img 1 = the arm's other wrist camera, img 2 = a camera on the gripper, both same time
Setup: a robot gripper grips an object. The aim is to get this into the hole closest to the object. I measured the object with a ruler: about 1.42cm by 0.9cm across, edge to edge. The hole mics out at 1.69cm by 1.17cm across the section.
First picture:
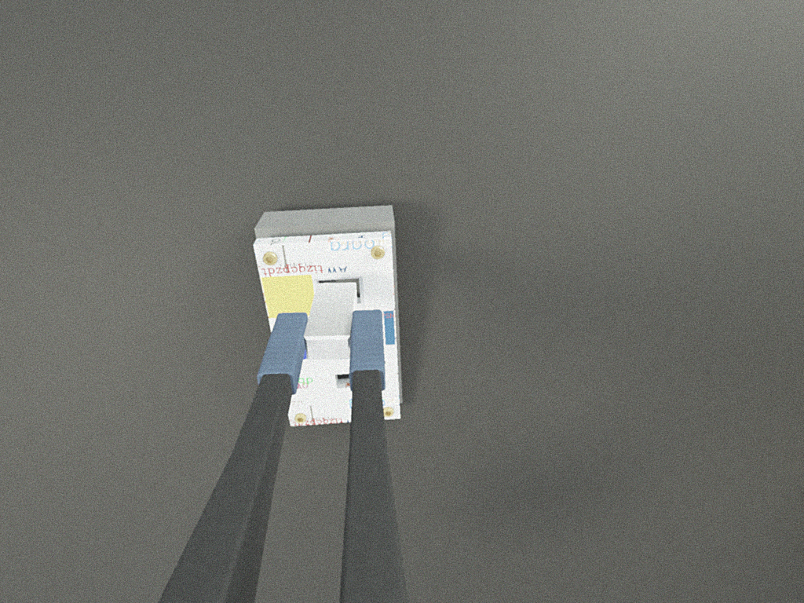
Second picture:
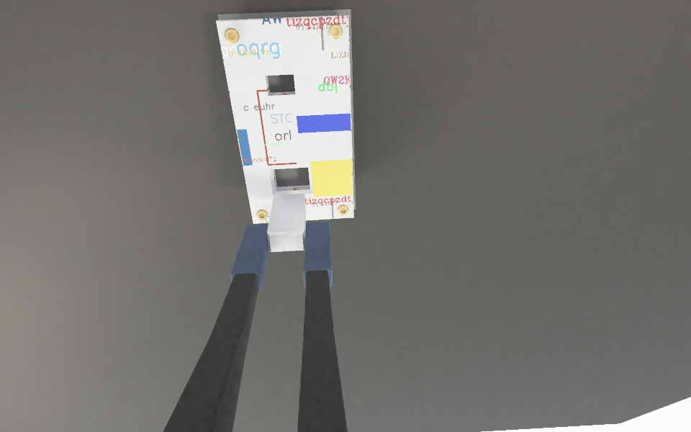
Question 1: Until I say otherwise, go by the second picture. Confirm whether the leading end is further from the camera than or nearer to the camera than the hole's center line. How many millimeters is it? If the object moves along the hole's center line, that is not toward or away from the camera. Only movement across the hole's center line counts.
6.3 mm further
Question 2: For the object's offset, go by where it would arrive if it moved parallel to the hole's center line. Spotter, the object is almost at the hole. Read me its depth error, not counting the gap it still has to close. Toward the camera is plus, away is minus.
-6.3 mm
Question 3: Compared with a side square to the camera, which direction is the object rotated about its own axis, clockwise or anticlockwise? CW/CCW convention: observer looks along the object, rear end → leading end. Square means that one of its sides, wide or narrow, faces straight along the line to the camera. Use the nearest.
anticlockwise
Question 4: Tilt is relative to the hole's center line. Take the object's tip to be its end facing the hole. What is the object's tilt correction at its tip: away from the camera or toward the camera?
The tip needs 2° toward the camera.
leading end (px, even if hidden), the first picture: (337, 292)
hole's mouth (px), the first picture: (338, 294)
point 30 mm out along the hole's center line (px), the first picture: (334, 335)
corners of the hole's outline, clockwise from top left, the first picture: (316, 282), (358, 279), (361, 305), (319, 307)
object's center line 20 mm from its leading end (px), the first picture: (332, 321)
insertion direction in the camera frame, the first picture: [-0.06, -0.49, 0.87]
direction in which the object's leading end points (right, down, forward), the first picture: [-0.03, -0.51, 0.86]
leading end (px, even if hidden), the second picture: (290, 202)
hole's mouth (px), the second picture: (291, 180)
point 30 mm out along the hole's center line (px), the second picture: (287, 210)
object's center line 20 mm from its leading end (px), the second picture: (288, 222)
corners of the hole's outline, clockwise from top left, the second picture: (272, 170), (308, 168), (310, 190), (275, 192)
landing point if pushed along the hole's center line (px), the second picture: (291, 192)
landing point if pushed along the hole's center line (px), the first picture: (339, 280)
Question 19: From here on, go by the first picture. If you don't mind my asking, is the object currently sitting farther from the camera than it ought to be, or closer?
closer
